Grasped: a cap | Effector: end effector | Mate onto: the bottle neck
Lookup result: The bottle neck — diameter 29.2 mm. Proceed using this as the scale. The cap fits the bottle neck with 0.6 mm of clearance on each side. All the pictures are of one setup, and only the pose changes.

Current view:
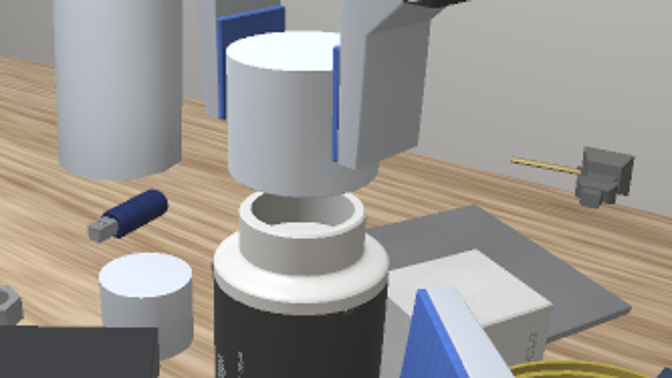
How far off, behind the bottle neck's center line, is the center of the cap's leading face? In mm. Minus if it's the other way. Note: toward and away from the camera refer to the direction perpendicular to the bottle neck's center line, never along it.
0.0
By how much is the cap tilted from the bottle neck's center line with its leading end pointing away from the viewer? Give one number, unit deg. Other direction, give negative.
0

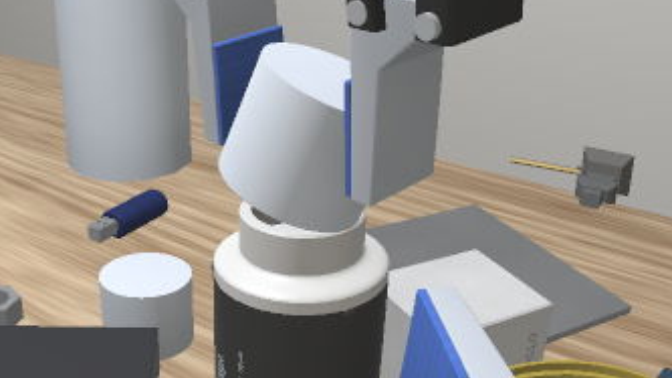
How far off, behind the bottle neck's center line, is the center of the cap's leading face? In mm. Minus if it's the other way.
-4.5
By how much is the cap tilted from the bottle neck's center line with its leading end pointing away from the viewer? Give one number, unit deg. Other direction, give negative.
3

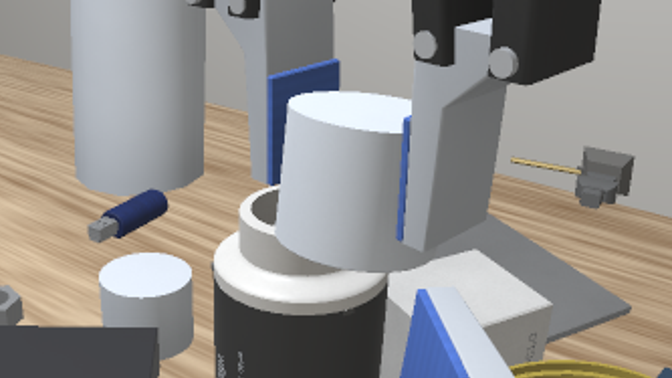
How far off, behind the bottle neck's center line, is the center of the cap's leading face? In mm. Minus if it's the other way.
-20.8
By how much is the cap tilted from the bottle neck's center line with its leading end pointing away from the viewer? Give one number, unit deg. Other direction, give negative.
-6

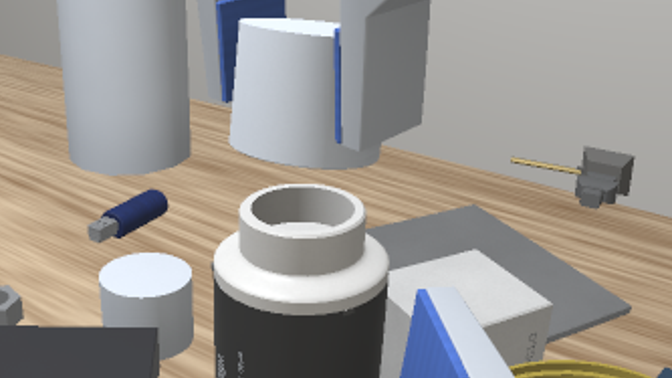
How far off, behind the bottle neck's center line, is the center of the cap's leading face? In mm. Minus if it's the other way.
0.1
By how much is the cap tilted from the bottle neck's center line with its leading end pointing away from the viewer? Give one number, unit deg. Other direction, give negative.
-8

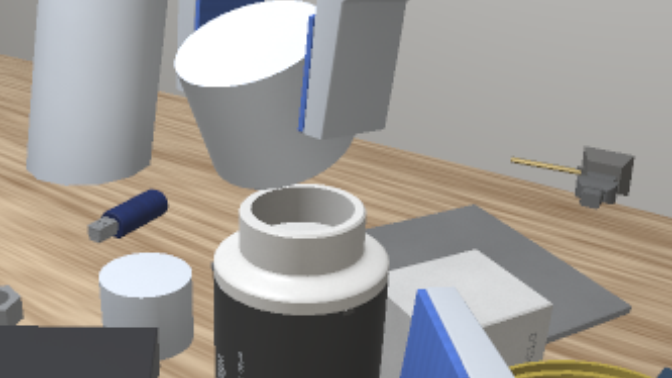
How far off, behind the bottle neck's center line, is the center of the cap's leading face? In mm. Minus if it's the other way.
4.7
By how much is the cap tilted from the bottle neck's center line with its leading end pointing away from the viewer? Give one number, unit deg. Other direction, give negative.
16

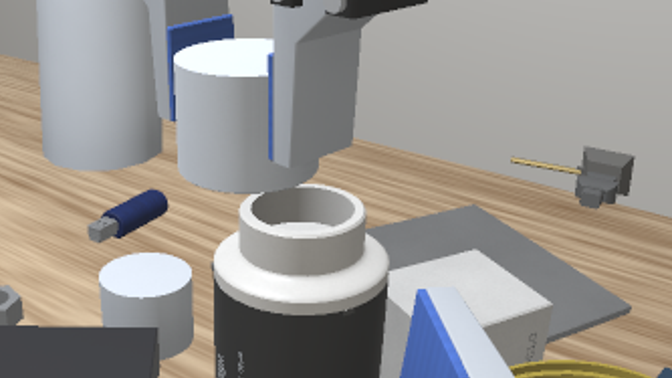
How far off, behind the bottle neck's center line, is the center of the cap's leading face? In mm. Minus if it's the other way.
12.7
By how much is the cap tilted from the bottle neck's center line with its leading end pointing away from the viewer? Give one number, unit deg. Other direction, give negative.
0

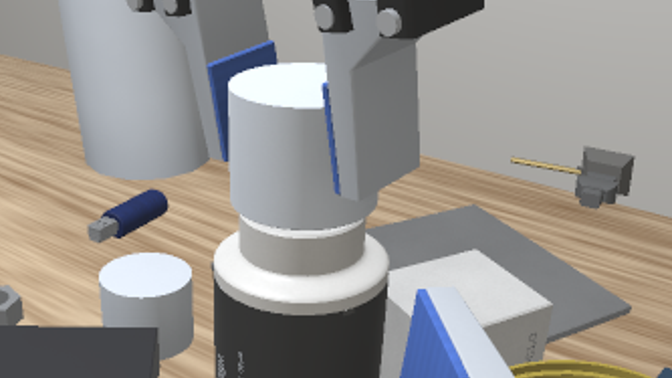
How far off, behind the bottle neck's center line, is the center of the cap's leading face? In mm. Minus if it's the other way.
0.2
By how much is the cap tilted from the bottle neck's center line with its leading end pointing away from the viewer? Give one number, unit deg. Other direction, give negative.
0

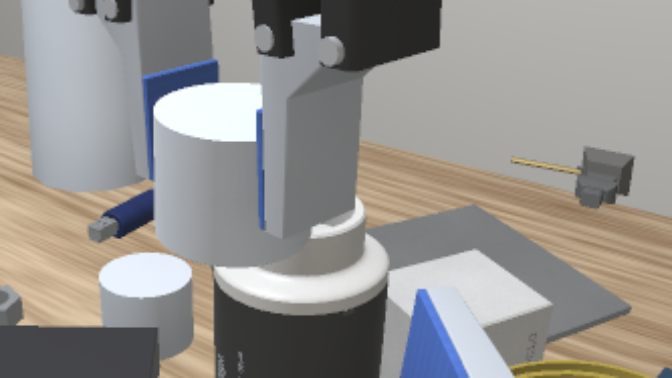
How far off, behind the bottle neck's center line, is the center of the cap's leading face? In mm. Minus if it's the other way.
-13.0
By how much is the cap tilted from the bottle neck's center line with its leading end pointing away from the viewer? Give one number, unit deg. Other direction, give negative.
2
